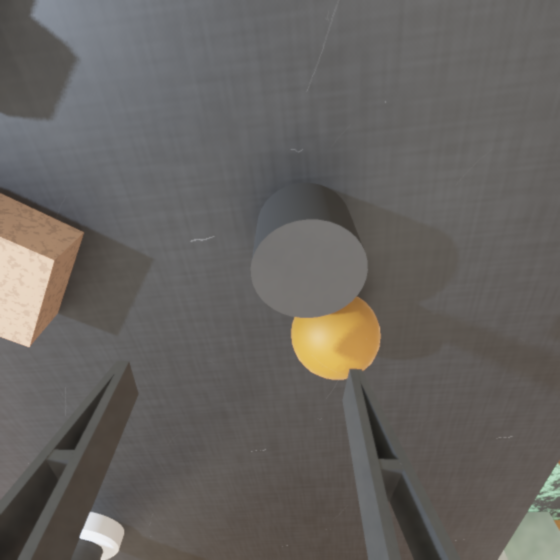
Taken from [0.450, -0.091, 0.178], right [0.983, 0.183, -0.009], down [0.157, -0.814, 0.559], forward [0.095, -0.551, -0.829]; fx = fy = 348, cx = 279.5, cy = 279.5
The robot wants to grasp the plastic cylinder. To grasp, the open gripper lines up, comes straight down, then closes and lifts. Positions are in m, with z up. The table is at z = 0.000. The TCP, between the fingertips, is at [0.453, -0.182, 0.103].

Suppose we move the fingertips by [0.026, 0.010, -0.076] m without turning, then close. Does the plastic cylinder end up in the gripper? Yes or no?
Yes

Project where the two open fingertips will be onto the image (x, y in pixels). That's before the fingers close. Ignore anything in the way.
[242, 250] and [379, 255]

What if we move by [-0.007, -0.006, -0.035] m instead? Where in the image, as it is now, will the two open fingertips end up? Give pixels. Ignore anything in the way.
[147, 317] and [312, 323]

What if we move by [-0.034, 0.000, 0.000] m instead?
[22, 364] and [241, 371]

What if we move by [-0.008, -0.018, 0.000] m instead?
[112, 409] and [308, 415]

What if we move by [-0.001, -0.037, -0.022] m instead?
[153, 395] and [311, 400]
